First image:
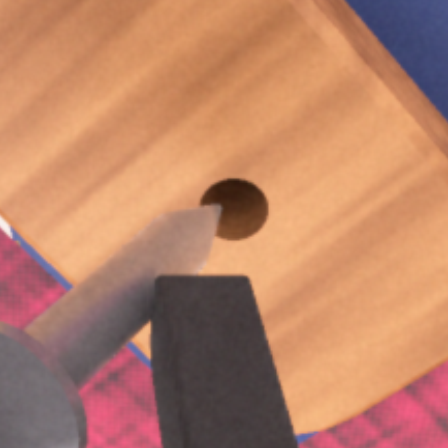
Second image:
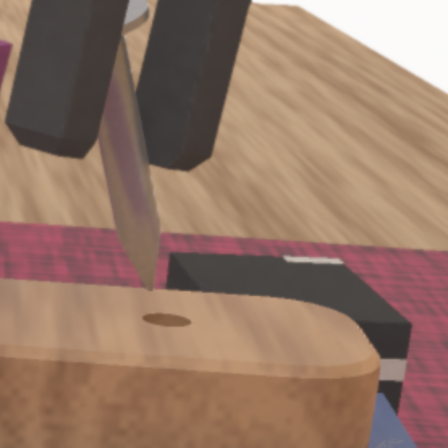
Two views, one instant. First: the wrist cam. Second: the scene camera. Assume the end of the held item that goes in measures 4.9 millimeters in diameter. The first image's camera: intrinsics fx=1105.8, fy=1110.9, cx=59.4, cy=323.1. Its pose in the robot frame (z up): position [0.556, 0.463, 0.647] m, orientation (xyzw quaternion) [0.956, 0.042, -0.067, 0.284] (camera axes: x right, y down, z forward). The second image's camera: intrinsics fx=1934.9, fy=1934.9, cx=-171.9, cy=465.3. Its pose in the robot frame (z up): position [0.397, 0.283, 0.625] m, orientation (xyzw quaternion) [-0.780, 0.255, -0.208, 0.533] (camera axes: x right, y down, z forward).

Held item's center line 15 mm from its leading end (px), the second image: (126, 168)
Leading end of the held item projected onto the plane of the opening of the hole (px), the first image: (218, 189)
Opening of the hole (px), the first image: (233, 209)
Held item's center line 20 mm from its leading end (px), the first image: (97, 318)
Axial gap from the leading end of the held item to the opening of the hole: 3.3 mm
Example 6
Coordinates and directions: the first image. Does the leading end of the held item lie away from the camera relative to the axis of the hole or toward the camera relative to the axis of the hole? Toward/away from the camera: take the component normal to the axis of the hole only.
Toward
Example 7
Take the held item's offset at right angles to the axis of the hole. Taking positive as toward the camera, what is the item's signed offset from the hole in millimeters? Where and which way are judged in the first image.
+1.8 mm
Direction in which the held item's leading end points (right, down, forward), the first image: [0.48, -0.42, 0.77]
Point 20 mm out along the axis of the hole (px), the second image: (187, 143)
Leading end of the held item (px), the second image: (150, 289)
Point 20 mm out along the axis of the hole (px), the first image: (227, 350)
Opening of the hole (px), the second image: (166, 320)
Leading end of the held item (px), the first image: (217, 208)
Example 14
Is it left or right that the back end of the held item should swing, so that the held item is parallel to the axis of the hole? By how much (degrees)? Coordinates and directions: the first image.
20 degrees right
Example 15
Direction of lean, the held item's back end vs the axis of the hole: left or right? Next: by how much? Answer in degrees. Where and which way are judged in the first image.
20 degrees left
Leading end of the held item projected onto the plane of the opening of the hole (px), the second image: (147, 318)
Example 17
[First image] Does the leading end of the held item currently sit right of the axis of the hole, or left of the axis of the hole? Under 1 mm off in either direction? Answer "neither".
Left
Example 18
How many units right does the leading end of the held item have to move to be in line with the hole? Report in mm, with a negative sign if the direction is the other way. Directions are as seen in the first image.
+1.3
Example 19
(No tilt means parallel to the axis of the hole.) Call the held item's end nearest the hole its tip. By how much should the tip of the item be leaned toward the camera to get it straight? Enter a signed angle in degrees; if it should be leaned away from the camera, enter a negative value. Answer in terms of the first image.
4°
